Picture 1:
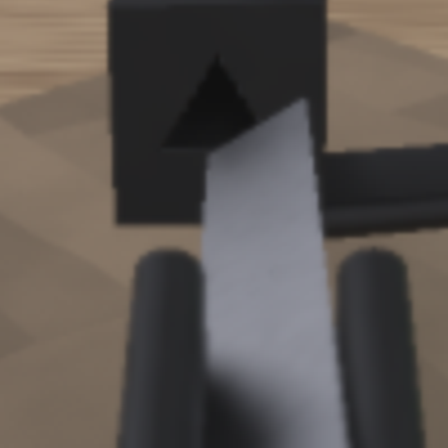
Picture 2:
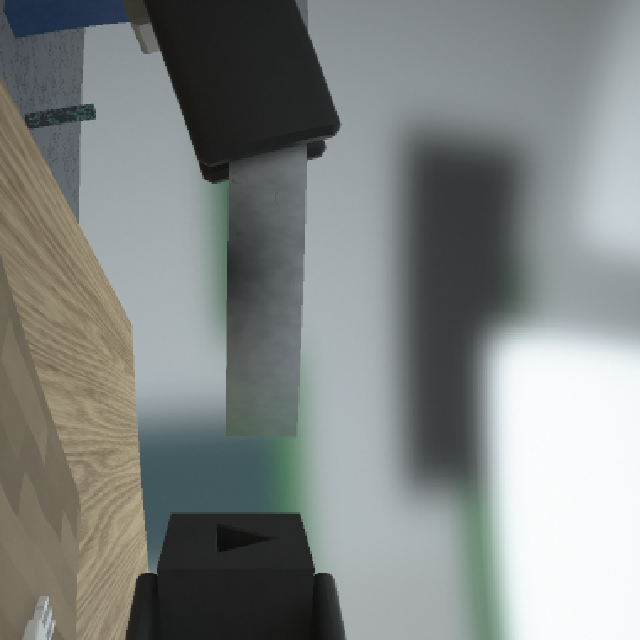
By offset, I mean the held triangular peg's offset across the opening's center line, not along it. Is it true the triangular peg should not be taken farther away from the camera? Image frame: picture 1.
No

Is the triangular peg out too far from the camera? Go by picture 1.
No

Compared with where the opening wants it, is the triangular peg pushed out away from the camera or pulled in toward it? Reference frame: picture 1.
Pulled in

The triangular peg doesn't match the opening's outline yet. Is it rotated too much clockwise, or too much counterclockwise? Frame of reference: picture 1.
It's rotated too much clockwise.

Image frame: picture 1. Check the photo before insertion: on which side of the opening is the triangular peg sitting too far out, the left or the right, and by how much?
The right, 5.7 mm

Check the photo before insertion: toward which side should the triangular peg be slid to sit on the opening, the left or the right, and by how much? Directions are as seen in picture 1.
The left, 5.7 mm
